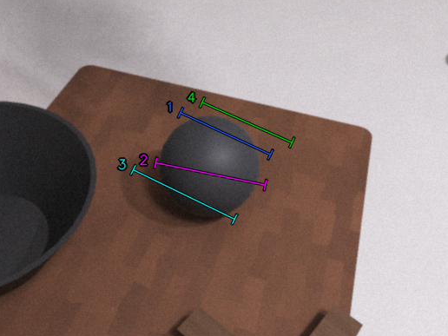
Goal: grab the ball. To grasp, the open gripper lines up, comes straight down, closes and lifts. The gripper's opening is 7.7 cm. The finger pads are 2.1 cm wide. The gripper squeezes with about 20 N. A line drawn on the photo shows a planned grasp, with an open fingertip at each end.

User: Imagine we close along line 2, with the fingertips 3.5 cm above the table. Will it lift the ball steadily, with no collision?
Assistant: Yes
